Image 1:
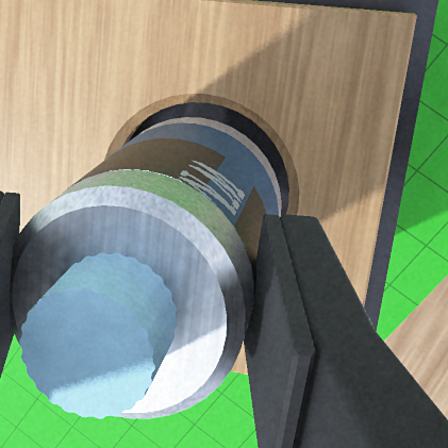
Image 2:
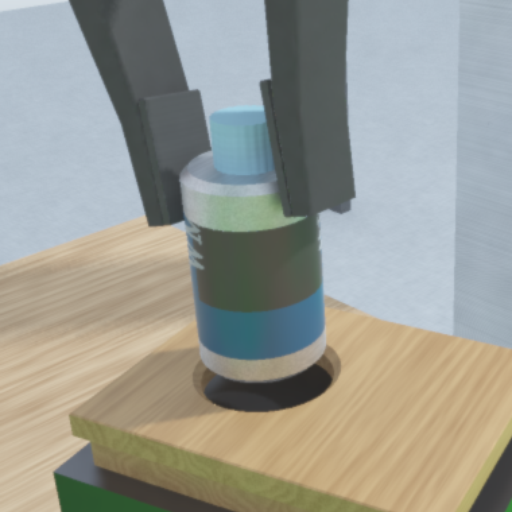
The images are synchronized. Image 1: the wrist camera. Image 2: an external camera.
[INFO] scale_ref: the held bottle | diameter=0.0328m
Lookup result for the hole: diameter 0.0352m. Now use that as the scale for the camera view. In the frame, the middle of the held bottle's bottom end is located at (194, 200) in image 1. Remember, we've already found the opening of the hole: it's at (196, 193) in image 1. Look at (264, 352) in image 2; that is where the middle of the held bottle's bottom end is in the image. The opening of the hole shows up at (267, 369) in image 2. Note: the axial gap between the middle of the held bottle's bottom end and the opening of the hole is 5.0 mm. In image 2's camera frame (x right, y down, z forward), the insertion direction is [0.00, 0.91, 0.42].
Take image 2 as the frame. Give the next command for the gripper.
It's lined up and straight, so slide it straight in.
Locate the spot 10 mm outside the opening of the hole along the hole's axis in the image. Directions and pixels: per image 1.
(185, 207)
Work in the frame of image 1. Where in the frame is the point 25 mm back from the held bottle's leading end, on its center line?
(164, 242)
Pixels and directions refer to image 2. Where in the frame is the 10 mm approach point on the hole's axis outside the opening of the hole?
(265, 337)
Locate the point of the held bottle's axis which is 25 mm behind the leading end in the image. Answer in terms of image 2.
(257, 268)
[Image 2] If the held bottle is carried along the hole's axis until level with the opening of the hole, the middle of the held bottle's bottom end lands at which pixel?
(265, 369)
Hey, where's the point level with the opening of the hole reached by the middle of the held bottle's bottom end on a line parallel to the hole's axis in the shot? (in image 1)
(199, 193)
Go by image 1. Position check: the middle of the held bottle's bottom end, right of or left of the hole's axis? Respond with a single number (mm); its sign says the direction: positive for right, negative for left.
+0.6
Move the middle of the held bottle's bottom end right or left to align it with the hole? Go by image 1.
left
